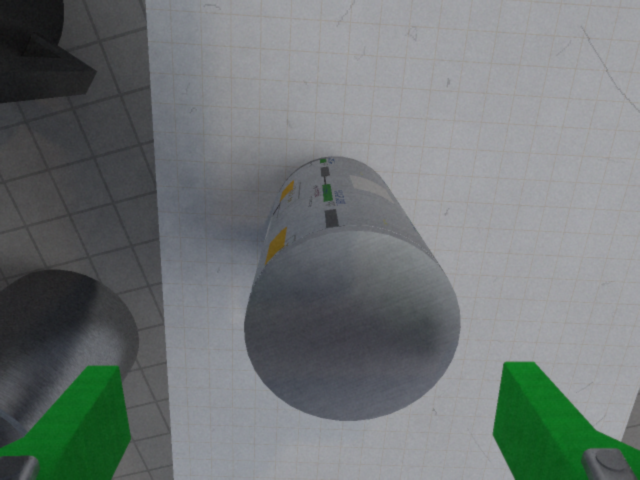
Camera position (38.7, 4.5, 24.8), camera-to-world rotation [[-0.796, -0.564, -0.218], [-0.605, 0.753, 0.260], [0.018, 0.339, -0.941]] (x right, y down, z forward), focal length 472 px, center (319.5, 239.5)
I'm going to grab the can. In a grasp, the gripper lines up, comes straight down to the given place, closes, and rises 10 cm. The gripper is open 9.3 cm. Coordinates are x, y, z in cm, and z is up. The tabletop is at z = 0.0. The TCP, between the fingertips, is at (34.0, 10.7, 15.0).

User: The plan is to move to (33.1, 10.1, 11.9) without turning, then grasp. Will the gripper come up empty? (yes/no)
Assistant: no

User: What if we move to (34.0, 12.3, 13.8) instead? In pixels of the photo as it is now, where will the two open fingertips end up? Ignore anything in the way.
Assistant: (112, 413) and (441, 409)
